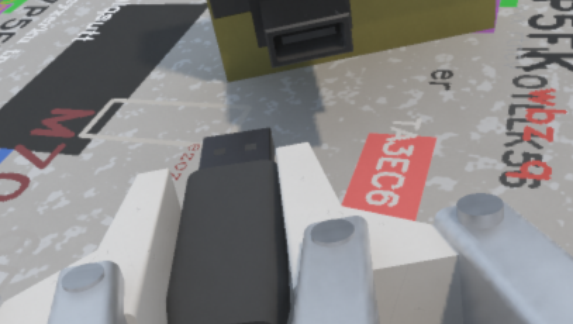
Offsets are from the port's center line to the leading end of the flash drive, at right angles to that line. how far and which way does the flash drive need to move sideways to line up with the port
15 mm right
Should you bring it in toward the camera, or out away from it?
In toward the camera
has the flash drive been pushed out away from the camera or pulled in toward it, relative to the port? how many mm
pushed out away from the camera, 11 mm
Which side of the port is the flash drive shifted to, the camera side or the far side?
The far side, 11 mm.
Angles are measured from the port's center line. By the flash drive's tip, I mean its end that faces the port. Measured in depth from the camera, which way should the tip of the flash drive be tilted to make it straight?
Toward the camera
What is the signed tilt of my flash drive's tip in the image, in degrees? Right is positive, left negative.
3.9°
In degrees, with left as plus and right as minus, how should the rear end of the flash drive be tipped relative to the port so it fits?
-3.9°
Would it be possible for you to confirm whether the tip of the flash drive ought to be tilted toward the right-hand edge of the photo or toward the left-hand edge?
It ought to be tilted toward the left-hand edge.
